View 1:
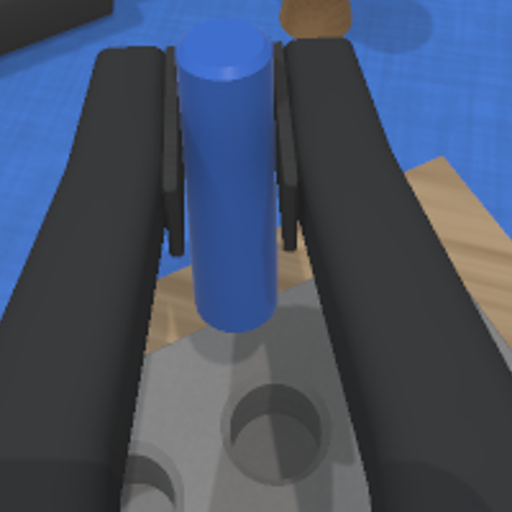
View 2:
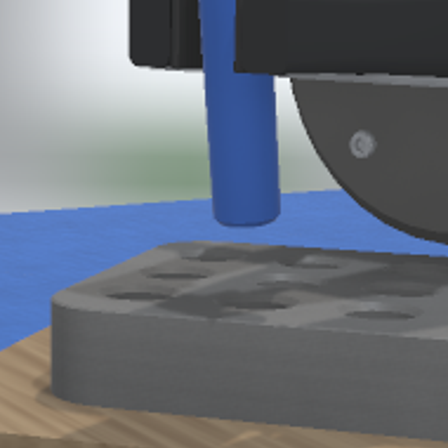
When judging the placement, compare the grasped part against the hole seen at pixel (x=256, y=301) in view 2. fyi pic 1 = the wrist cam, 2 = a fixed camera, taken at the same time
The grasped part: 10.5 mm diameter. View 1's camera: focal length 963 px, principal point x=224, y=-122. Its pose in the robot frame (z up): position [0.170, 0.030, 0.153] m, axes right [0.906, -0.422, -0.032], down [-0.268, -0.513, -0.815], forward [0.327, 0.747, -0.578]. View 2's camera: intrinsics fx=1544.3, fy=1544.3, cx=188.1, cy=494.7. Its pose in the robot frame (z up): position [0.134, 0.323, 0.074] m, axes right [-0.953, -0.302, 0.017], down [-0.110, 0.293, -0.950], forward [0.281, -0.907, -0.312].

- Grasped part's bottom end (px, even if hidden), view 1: x=236, y=301
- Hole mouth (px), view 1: x=275, y=425
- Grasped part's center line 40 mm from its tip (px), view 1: x=223, y=43
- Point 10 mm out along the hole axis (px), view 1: x=275, y=385
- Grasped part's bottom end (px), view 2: x=247, y=220
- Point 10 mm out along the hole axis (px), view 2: x=258, y=239
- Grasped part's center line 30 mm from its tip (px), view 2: x=235, y=18
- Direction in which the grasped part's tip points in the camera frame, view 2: [0.07, 0.91, 0.41]
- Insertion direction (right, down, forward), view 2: [-0.02, 0.95, 0.31]
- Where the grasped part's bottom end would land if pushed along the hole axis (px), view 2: x=244, y=312
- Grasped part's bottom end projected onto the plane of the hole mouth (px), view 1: x=239, y=361

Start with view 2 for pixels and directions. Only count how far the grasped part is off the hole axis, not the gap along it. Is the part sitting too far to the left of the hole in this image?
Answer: Yes

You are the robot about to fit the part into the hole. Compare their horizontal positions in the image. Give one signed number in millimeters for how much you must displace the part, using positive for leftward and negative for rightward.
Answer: -1.9 mm

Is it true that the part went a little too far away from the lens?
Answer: No

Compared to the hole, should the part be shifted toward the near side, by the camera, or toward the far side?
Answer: Toward the far side, 9.3 mm.

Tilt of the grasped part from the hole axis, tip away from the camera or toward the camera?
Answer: Away

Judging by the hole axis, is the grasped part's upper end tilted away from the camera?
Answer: No

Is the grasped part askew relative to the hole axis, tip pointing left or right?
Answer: Right

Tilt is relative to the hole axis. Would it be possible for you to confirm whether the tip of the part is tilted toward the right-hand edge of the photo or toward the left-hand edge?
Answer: It is tilted toward the right-hand edge.

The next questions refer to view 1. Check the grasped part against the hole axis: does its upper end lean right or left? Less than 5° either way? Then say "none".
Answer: none

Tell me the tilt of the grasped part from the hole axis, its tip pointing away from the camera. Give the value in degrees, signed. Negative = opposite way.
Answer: -8

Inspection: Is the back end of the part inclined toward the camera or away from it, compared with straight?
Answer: The back end is inclined 8° away from the camera.
